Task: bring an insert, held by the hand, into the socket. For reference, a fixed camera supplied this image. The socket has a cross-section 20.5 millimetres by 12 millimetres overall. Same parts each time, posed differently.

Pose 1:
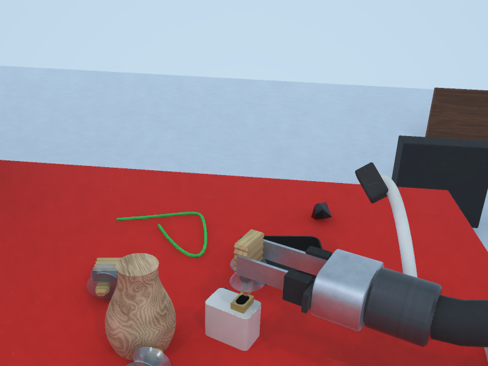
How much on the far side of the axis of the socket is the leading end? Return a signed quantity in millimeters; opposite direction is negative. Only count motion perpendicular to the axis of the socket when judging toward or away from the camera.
-3.4

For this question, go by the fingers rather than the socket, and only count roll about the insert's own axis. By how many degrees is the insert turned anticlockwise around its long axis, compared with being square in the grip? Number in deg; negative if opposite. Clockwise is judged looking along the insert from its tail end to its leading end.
0

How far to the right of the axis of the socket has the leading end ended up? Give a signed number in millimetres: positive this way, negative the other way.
+5.3

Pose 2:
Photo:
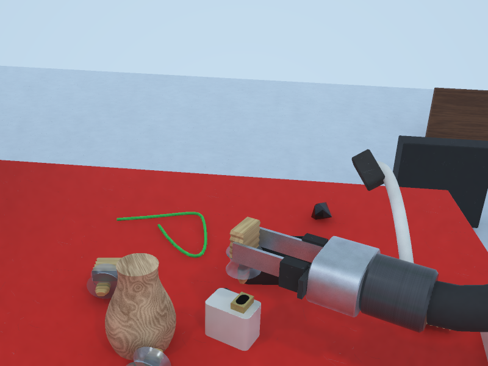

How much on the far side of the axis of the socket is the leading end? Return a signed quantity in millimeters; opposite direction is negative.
0.0

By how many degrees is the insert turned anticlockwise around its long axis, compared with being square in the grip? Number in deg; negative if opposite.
0

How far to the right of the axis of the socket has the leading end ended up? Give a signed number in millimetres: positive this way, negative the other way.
0.0

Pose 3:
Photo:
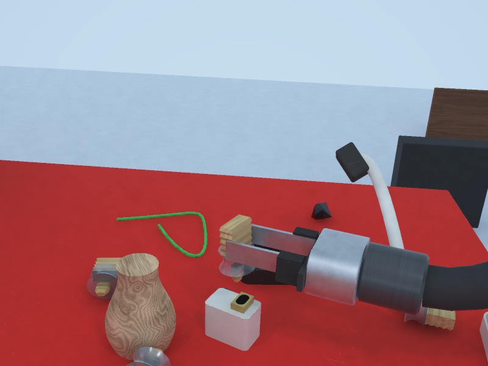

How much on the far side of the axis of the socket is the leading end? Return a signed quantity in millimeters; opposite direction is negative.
+0.9

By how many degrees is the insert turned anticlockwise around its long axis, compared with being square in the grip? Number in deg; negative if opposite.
-11

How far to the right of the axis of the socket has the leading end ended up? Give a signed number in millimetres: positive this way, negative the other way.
-6.7

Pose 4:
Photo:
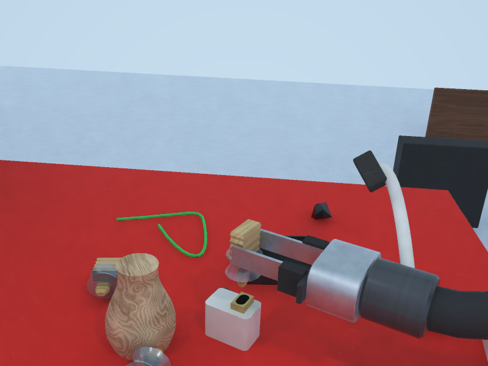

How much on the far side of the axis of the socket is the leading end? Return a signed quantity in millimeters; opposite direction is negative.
-6.1

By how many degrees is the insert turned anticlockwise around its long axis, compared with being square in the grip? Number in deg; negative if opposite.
0

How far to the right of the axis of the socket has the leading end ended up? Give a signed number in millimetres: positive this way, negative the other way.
-0.5

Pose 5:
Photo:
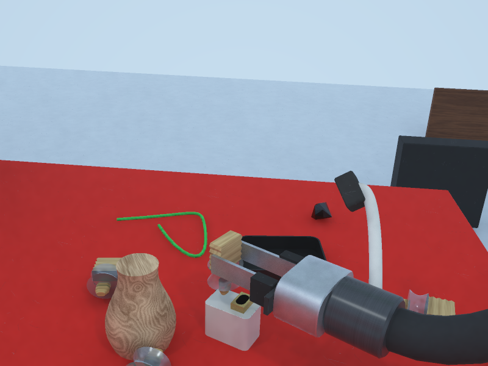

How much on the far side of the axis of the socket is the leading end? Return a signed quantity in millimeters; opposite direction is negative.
+10.1

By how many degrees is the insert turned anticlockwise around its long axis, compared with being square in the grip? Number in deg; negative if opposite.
0

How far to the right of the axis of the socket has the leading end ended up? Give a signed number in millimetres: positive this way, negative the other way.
-22.1

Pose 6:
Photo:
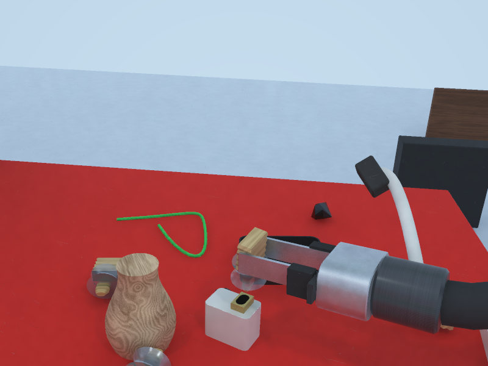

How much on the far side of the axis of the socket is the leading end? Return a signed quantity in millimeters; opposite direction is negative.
-3.6

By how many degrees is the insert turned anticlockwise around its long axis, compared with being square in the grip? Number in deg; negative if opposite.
+1

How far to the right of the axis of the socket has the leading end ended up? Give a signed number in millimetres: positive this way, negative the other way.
+5.3
